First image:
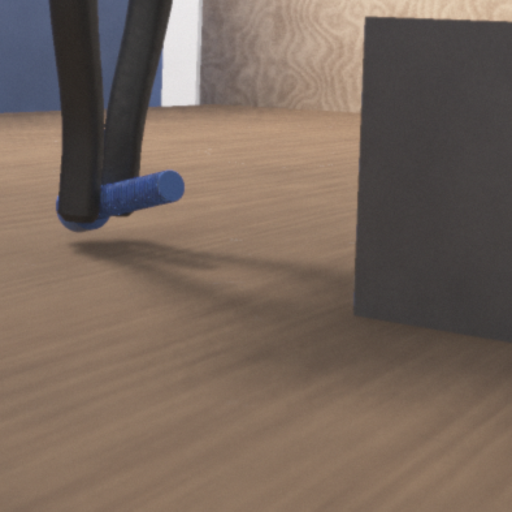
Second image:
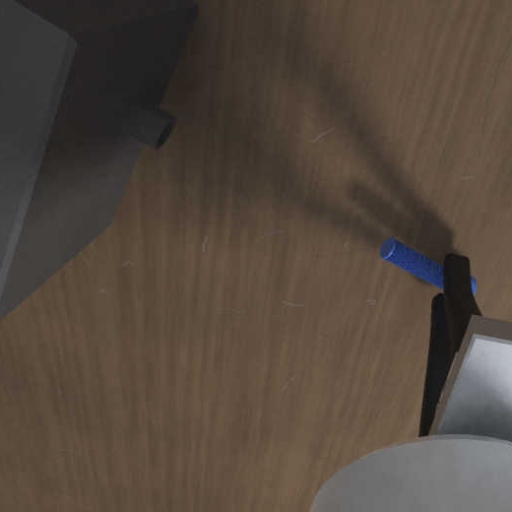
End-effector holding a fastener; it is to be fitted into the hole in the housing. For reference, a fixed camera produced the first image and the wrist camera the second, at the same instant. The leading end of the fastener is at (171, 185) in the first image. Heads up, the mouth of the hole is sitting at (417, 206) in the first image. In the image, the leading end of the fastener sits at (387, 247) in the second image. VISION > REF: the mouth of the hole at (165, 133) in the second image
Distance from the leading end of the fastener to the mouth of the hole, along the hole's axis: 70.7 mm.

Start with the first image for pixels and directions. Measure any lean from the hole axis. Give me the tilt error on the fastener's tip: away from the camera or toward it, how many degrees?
Toward the camera, 7°

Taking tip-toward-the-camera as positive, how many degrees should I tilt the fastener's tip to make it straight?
-7 degrees

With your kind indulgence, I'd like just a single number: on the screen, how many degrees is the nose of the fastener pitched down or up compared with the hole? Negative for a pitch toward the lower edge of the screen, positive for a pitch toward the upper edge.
+13°

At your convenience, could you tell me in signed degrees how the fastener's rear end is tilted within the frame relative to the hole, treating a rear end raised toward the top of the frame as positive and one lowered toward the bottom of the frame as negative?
-13°

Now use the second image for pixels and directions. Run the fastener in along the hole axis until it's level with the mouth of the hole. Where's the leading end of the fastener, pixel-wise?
(172, 121)

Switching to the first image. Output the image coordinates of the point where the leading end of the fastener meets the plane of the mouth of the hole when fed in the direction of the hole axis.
(406, 214)

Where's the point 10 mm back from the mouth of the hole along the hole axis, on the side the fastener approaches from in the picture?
(381, 201)

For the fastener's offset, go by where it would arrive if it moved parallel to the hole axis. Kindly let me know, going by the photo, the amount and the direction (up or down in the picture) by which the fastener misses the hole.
Down, 2 mm

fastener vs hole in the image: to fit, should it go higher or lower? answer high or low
high

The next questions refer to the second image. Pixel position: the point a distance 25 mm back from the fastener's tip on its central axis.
(440, 276)

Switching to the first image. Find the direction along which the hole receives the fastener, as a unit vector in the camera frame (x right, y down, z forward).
[0.85, 0.07, -0.52]

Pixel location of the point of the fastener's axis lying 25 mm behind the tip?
(109, 200)

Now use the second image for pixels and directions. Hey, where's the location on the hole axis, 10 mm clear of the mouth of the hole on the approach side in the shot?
(201, 154)

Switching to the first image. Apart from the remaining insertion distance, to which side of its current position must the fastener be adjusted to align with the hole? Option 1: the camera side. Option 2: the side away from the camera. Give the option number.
2

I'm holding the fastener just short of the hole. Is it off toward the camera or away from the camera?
It's off toward the camera.

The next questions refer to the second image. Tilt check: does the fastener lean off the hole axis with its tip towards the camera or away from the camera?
Towards

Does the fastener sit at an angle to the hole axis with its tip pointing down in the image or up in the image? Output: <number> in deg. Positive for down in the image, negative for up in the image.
2

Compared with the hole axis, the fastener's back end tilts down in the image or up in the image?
Up
